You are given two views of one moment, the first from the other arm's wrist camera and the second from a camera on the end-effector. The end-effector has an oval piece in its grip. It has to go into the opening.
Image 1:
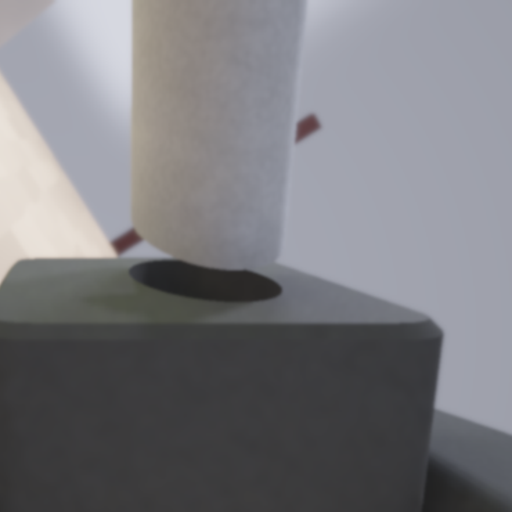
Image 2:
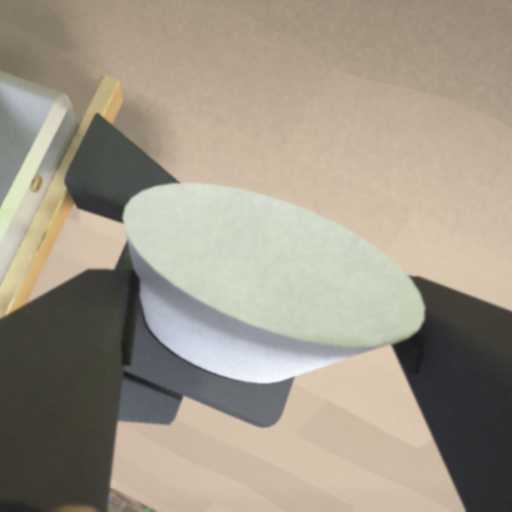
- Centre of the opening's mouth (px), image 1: (197, 276)
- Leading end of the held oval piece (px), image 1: (200, 222)
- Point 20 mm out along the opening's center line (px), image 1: (205, 109)
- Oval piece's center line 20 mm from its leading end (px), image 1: (208, 47)
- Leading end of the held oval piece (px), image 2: (219, 337)
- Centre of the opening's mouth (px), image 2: (213, 338)
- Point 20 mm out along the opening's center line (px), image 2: (233, 335)
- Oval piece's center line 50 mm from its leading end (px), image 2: (247, 293)
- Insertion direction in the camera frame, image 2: [-0.12, 0.21, 0.97]
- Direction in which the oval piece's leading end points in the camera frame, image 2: [0.03, 0.31, 0.95]
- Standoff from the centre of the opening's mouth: 6.6 mm
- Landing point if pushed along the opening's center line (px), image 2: (212, 338)
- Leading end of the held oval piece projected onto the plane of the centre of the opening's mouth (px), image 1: (197, 276)

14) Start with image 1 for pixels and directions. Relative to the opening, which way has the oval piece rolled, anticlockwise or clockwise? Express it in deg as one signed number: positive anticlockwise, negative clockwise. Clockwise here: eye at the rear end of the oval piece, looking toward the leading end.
0

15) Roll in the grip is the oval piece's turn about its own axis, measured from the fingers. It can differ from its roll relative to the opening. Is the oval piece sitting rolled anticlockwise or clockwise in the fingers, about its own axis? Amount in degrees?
Clockwise, 21°

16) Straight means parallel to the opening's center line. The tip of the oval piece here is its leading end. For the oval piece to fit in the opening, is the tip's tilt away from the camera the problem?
Yes

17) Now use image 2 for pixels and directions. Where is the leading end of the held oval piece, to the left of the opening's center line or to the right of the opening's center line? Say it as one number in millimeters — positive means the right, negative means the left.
0.0
